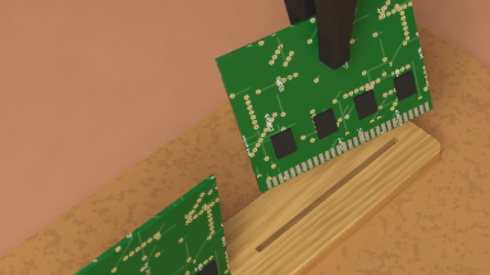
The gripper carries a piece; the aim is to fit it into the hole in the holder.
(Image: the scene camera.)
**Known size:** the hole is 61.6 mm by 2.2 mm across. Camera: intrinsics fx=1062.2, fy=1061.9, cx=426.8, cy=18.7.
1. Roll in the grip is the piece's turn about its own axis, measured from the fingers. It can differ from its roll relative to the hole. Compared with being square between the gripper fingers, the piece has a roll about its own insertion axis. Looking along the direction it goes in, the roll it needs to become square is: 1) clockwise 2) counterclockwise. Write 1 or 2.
2
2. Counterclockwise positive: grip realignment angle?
+18°
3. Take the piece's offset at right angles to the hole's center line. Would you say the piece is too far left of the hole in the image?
No
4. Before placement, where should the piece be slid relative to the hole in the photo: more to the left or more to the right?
It should be slid more to the left.
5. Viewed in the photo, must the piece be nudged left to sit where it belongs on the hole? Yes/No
Yes
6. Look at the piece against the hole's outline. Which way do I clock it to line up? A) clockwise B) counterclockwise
B
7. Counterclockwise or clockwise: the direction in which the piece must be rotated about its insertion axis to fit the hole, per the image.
counterclockwise
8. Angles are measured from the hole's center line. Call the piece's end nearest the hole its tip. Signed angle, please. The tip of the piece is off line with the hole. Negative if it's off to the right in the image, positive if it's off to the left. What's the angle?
-11°
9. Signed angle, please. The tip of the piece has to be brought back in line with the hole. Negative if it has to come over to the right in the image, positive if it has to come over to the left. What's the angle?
11°
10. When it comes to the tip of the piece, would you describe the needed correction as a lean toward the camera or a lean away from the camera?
Away
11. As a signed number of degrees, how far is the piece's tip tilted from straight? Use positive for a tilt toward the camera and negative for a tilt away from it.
+9°
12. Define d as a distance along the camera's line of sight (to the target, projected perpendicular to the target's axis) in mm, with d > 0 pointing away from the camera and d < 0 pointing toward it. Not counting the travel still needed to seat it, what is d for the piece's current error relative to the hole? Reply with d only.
7
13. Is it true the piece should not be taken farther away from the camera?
Yes
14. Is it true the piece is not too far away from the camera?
No
